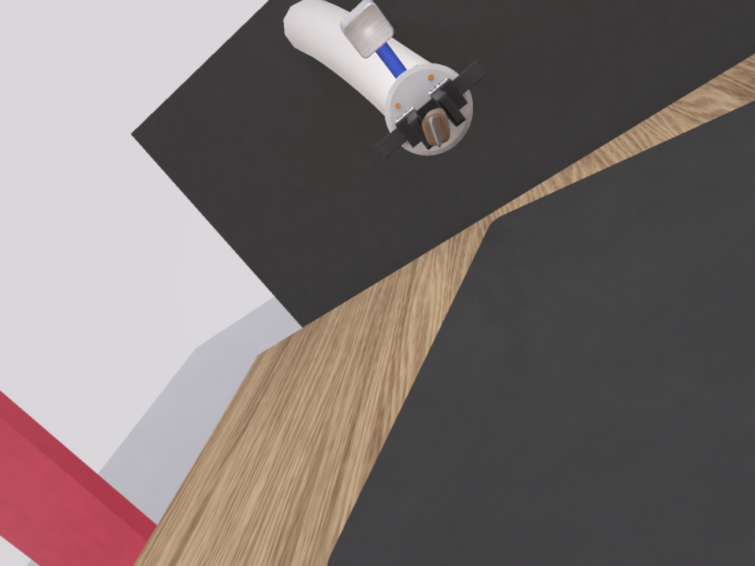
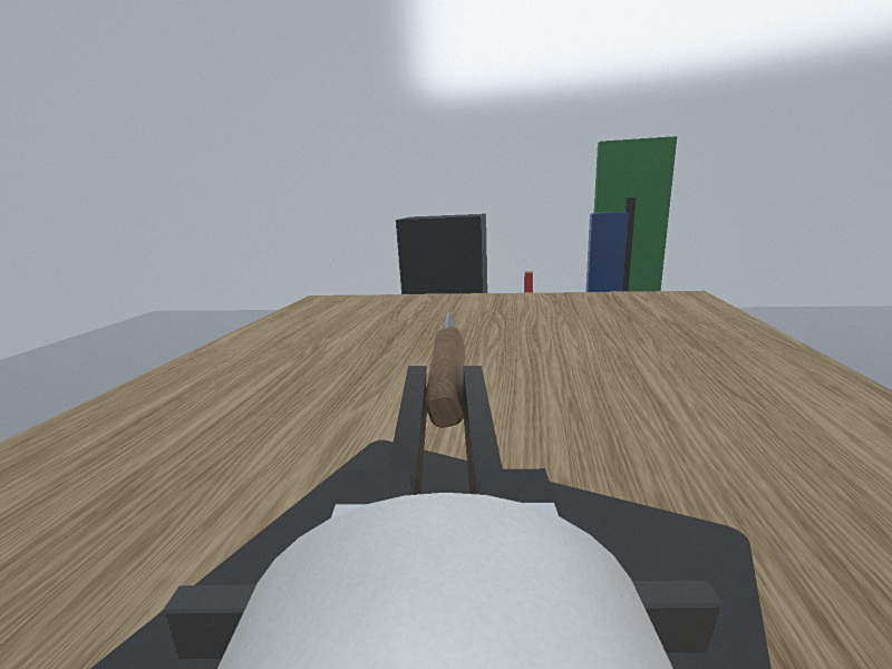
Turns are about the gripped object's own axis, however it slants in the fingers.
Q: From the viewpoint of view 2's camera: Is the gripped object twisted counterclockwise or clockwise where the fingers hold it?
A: Counterclockwise
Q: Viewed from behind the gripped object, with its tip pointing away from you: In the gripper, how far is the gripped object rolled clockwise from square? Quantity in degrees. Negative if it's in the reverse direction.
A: -19
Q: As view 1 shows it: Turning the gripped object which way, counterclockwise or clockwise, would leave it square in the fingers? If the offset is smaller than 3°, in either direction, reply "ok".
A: Counterclockwise
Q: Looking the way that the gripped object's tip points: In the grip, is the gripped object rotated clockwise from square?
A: No
